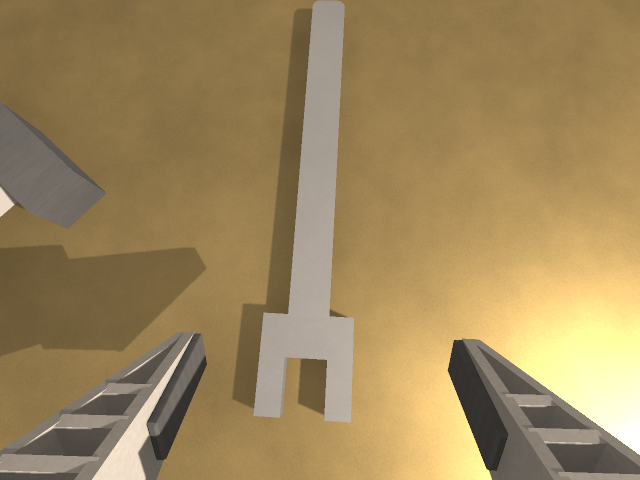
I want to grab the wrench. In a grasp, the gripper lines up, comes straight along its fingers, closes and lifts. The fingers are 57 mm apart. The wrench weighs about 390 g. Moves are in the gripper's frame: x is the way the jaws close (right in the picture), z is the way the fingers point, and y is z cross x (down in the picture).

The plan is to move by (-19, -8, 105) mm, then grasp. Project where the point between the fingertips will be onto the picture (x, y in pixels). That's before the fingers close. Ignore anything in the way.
(290, 188)

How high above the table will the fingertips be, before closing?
10 mm

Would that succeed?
Yes

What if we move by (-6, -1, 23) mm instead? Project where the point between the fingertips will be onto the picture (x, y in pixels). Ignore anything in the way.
(308, 293)

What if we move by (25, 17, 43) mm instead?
(398, 306)

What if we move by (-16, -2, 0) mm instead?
(255, 344)

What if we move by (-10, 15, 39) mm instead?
(298, 306)
